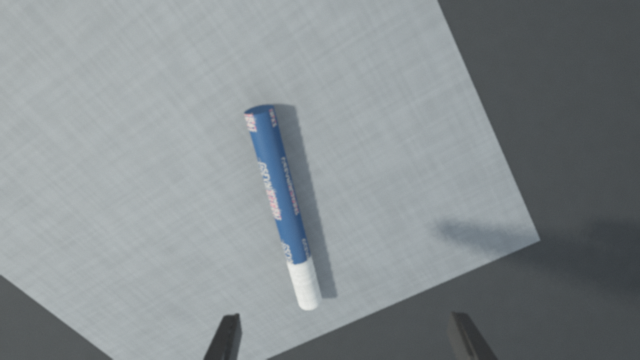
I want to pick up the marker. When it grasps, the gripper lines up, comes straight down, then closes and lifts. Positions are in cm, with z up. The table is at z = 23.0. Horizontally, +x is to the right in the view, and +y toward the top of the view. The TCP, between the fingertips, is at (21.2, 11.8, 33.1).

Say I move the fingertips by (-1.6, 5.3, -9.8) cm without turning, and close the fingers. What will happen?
It's held firmly, and lifts cleanly.

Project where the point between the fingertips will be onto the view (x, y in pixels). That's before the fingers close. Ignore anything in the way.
(307, 108)
